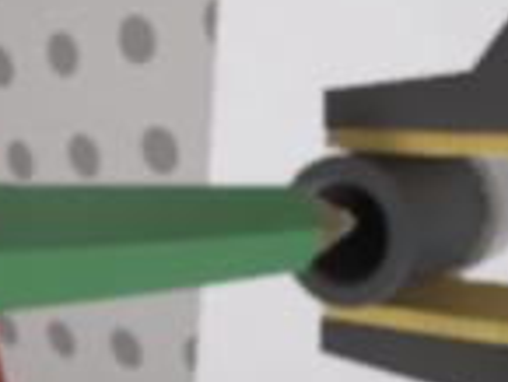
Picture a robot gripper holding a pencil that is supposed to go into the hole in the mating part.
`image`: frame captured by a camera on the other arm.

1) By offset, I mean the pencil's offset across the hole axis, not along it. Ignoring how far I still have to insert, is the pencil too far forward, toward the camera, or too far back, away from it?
It's too far forward.

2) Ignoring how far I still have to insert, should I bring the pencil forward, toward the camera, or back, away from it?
I should bring it back.

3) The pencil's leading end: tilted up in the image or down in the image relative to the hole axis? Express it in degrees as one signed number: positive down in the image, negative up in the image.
5

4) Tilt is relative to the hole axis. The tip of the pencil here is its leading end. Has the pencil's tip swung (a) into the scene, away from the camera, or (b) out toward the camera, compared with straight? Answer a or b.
a

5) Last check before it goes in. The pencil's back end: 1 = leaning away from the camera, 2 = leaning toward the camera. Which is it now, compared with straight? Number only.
2

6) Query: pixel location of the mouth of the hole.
(340, 233)

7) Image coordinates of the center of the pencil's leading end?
(350, 221)

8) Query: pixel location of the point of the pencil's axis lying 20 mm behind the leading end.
(248, 229)

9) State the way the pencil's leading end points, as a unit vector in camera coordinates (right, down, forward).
[0.69, 0.08, 0.72]

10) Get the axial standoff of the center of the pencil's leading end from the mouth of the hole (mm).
4.2

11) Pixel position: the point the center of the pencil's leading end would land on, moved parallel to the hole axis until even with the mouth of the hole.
(367, 216)
